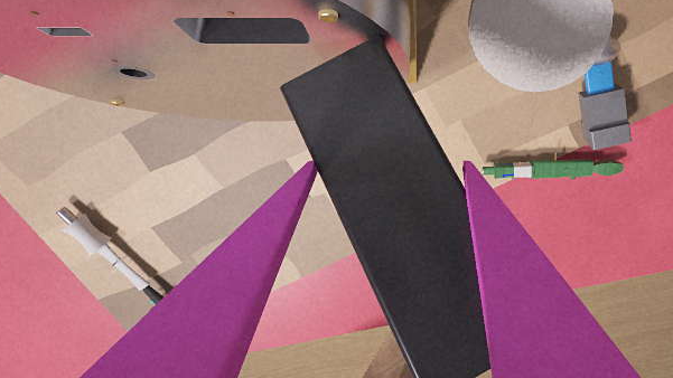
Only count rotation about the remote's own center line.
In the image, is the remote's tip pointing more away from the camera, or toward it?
away

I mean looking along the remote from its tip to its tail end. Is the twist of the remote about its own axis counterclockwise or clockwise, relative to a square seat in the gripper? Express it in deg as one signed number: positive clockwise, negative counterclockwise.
+6

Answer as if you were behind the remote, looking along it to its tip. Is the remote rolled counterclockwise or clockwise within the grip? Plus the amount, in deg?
6° counterclockwise

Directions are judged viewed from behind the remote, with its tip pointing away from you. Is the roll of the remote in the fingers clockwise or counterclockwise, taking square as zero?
counterclockwise

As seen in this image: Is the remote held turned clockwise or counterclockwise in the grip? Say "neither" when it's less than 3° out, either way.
counterclockwise
